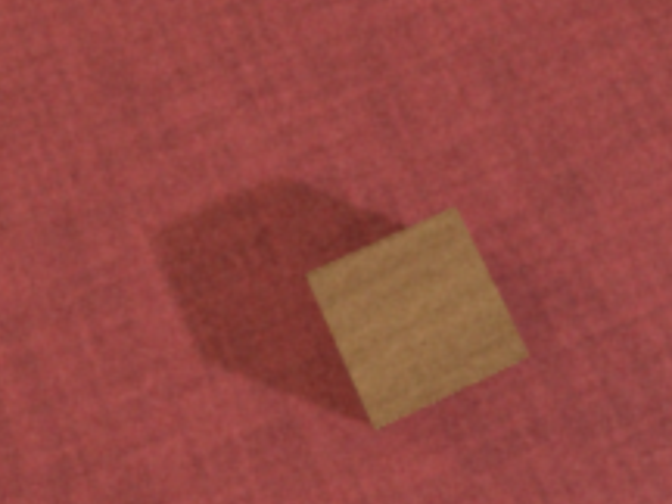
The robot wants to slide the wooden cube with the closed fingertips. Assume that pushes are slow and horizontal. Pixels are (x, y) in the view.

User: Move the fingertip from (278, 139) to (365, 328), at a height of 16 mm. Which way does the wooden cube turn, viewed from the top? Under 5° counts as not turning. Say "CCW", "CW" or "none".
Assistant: CCW
